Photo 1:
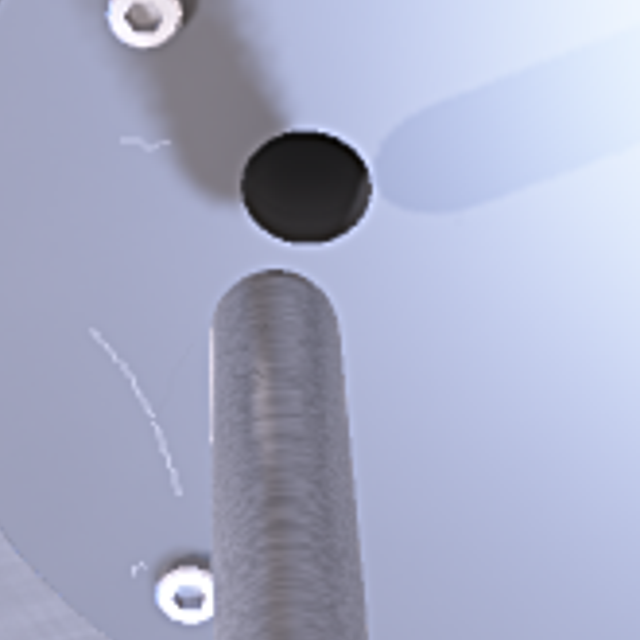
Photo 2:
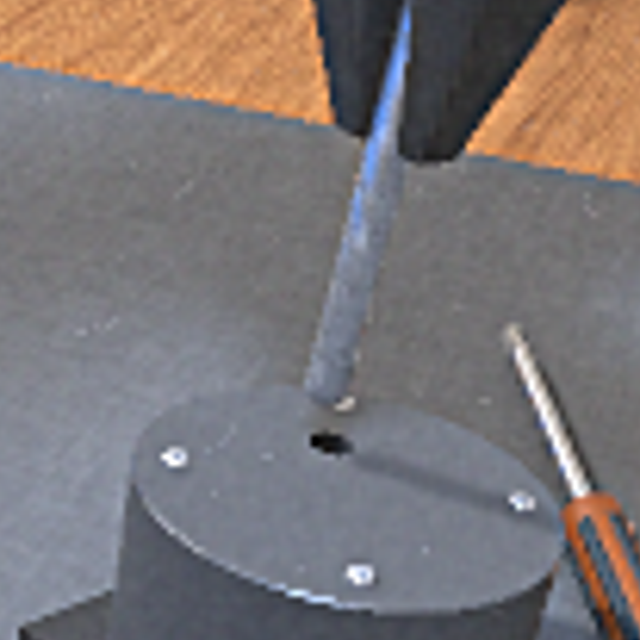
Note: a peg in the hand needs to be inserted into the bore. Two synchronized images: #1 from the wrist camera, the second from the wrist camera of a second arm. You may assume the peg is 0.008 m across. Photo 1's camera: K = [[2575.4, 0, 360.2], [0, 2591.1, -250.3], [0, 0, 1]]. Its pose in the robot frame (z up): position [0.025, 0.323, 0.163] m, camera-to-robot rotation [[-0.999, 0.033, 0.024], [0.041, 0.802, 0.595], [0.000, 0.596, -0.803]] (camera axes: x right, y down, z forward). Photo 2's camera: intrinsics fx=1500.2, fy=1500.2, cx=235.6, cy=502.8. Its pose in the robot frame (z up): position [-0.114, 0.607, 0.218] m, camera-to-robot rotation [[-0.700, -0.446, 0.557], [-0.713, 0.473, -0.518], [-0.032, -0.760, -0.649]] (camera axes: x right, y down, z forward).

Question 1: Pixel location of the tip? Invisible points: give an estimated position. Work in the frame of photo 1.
[272, 300]
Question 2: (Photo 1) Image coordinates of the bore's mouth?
[306, 188]
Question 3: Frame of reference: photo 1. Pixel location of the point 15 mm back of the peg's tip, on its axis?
[280, 450]
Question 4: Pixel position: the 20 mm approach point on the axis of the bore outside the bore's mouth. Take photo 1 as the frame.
[295, 371]
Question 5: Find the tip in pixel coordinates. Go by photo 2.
[321, 403]
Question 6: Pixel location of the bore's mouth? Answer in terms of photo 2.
[331, 444]
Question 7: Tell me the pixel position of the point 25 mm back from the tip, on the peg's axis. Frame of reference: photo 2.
[355, 279]
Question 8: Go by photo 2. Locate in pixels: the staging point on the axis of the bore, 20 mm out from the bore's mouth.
[352, 346]
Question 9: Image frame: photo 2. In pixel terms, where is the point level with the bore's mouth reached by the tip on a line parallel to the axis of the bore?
[313, 443]
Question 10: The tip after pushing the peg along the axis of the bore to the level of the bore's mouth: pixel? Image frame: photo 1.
[278, 227]
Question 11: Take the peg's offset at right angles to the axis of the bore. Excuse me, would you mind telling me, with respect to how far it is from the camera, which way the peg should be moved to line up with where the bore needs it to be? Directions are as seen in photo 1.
Nearer the camera
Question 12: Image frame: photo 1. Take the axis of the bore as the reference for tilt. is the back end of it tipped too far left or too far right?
right
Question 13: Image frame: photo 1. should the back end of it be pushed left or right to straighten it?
left
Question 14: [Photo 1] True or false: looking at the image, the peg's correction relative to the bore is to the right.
True
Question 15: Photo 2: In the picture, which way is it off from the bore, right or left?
left
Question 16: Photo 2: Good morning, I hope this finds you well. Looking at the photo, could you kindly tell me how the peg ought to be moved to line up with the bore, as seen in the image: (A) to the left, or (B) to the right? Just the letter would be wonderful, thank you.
B
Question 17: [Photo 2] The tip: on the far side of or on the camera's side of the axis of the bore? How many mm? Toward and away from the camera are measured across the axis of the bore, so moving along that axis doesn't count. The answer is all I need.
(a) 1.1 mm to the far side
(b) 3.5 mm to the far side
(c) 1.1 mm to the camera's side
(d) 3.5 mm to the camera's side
c
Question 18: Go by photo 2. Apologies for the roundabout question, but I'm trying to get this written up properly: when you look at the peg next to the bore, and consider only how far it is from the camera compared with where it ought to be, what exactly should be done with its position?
Move it farther from the camera
